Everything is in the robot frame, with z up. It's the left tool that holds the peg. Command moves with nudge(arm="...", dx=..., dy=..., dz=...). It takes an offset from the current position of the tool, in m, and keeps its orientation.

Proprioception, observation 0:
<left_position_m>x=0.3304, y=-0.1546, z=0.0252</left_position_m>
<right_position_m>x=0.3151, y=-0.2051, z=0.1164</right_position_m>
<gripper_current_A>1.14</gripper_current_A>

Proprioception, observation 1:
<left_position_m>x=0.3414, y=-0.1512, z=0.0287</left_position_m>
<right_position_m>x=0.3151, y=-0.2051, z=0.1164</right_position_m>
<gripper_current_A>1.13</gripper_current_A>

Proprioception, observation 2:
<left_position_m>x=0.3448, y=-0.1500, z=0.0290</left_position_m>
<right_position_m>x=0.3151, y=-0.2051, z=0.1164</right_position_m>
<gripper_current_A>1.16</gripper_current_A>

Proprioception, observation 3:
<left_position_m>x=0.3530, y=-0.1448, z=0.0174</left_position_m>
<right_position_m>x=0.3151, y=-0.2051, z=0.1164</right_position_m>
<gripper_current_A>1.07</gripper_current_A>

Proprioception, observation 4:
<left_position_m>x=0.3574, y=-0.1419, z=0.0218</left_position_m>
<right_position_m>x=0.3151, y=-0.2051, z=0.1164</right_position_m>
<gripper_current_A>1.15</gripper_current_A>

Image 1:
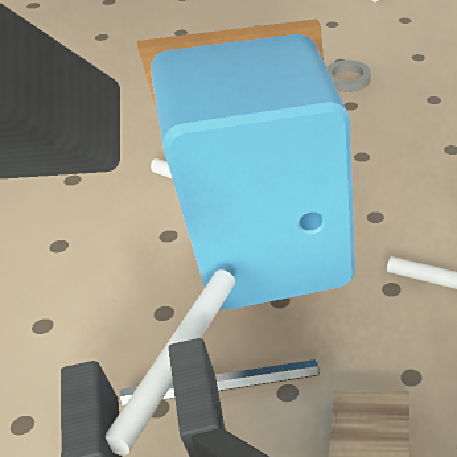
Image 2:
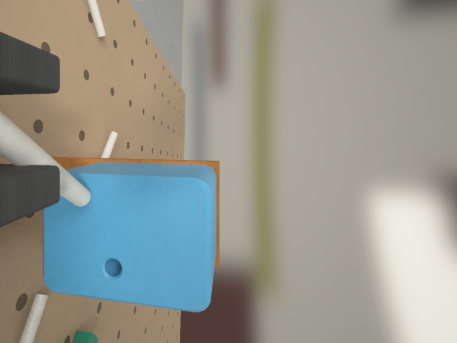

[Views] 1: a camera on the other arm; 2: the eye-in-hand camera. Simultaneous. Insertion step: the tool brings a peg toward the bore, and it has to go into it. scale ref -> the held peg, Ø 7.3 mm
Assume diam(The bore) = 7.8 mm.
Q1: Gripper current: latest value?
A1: 1.15 A
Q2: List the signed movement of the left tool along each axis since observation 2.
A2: x=0.0126, y=0.0081, z=-0.0072
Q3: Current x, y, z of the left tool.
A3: x=0.3574, y=-0.1419, z=0.0218
